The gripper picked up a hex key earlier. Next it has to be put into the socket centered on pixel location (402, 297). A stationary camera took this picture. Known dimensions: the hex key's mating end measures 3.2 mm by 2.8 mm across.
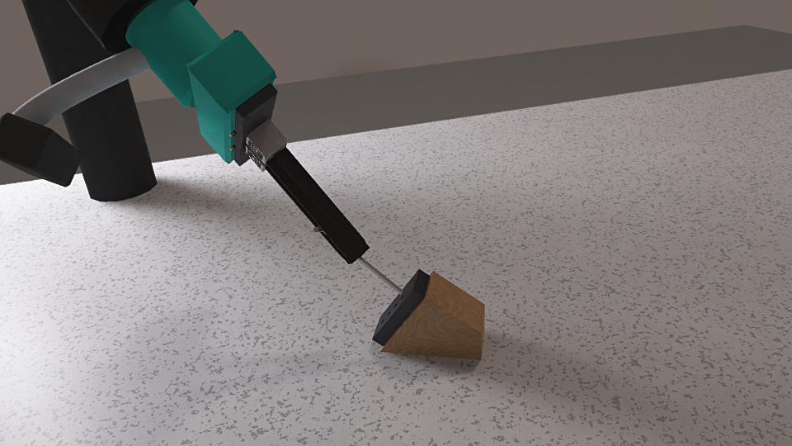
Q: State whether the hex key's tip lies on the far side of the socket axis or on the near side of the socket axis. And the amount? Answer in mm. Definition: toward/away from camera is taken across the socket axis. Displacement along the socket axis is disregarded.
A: Hard to tell from this view: somewhere between 6.0 mm to the near side and 9.0 mm to the far side. I'd look again from closer, or from another side.
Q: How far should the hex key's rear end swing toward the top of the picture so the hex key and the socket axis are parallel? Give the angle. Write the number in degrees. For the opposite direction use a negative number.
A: -6
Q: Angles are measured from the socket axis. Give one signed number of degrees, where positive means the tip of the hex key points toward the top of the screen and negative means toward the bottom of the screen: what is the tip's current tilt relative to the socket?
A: -6
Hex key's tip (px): (402, 293)
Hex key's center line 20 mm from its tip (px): (376, 272)
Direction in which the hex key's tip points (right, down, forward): [0.78, 0.62, -0.05]
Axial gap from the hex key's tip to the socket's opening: 1.5 mm
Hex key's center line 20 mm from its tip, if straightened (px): (374, 275)
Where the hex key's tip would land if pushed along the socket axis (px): (404, 294)
